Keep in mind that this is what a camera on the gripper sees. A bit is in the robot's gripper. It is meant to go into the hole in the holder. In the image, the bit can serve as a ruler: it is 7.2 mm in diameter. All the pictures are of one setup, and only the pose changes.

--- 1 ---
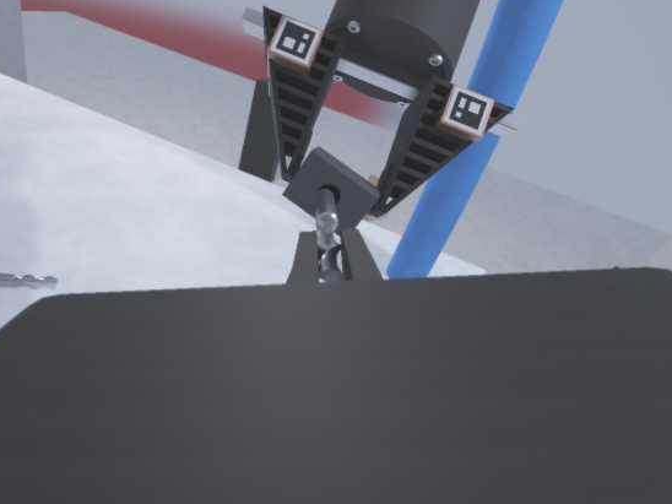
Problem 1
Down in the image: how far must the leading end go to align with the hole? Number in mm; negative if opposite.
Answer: -0.3
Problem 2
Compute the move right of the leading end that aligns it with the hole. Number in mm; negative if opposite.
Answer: 1.4
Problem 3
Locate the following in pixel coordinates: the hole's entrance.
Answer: [328, 196]
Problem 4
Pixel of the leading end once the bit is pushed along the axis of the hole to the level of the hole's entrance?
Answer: [324, 196]
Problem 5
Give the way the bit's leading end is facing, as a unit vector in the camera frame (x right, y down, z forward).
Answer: [0.03, -0.35, 0.94]

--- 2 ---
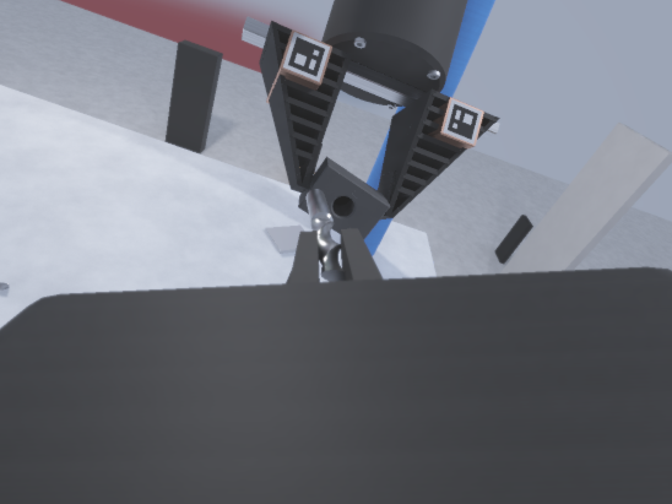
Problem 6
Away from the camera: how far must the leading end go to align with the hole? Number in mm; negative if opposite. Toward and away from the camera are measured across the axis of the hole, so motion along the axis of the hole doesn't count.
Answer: 8.6
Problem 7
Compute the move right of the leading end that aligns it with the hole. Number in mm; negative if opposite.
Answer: 10.6
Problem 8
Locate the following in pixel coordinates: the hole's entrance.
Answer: [343, 207]
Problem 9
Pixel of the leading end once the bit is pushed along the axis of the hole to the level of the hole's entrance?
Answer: [315, 190]
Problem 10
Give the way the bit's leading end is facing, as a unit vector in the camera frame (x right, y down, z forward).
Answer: [-0.04, -0.34, 0.94]

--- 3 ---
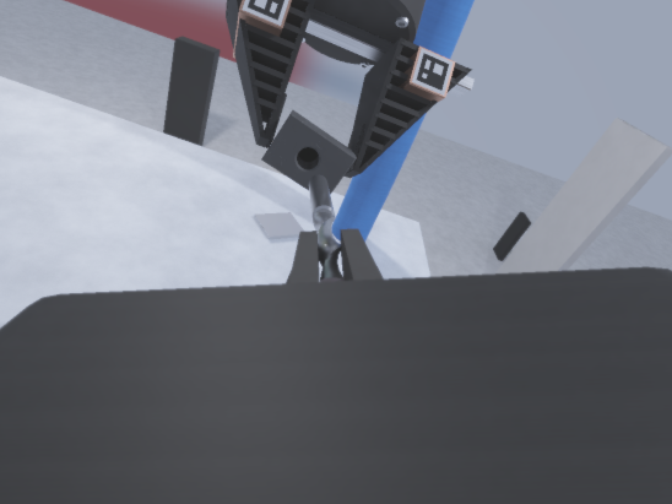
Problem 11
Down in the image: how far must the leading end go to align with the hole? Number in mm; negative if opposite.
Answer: -7.3
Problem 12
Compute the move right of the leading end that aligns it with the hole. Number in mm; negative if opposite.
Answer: -3.9
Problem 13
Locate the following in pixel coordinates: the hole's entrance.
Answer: [308, 159]
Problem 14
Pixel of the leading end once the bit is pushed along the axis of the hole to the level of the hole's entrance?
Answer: [317, 176]
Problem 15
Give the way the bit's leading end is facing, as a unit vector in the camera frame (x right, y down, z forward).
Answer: [-0.02, -0.45, 0.89]

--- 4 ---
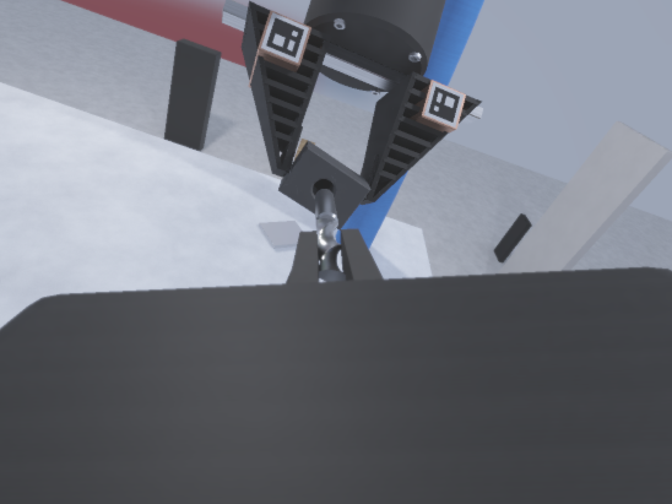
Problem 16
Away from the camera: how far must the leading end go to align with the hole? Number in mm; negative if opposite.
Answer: 0.0
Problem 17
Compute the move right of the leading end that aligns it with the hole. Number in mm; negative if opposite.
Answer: 0.0
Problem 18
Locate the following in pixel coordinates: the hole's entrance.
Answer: [323, 190]
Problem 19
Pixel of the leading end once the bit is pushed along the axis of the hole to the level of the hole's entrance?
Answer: [323, 190]
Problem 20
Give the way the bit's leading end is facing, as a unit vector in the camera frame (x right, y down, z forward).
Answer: [0.03, -0.35, 0.94]

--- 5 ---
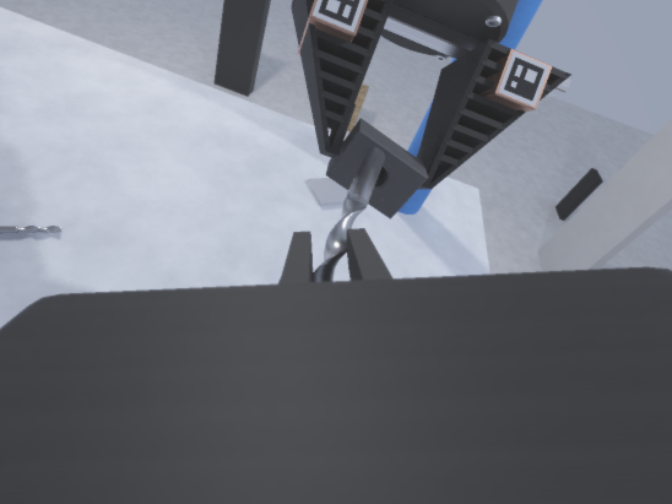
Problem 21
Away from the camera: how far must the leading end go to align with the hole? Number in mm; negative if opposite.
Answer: 9.4
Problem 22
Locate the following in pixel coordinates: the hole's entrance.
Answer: [375, 176]
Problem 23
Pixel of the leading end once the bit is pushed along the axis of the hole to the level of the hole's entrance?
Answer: [375, 152]
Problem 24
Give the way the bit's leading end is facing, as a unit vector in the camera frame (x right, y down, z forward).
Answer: [0.34, -0.63, 0.70]

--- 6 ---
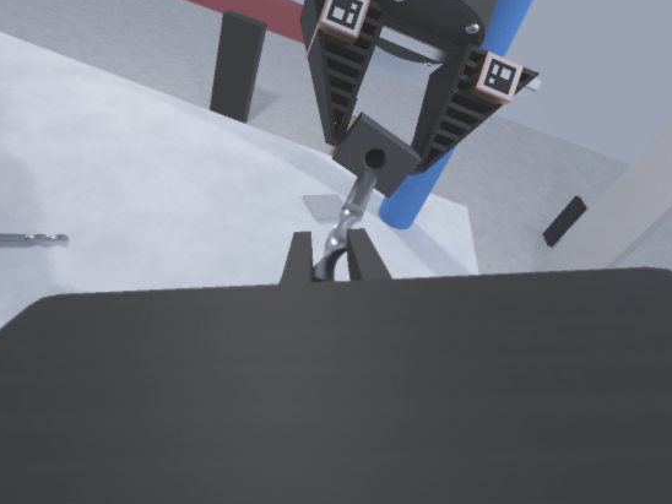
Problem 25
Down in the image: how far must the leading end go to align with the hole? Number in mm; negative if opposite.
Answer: -0.7
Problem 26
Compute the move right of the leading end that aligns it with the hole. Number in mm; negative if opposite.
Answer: 4.0
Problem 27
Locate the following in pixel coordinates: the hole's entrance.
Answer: [375, 159]
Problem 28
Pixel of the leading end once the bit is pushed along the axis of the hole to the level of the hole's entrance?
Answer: [365, 160]
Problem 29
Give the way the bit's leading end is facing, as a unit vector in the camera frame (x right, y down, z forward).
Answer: [0.30, -0.48, 0.83]

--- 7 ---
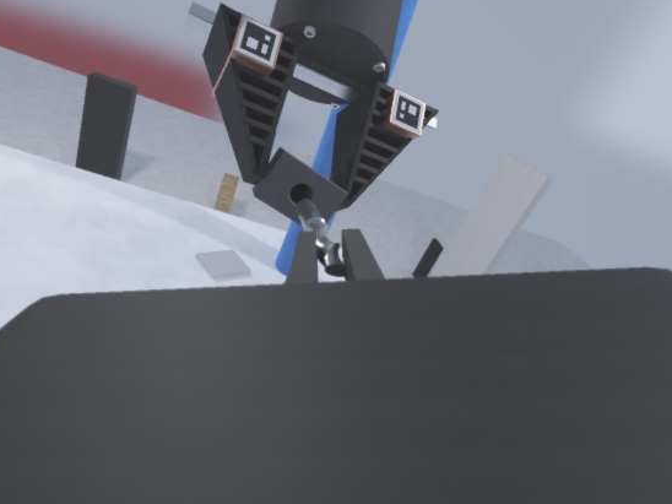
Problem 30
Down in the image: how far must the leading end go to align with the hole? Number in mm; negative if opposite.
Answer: -3.8
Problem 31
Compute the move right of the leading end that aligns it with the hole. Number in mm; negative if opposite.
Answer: -0.2
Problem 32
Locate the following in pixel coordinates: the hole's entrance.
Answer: [301, 194]
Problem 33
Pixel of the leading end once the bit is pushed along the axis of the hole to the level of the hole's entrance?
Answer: [302, 204]
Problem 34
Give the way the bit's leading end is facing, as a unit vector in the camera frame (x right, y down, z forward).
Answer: [-0.11, -0.27, 0.96]
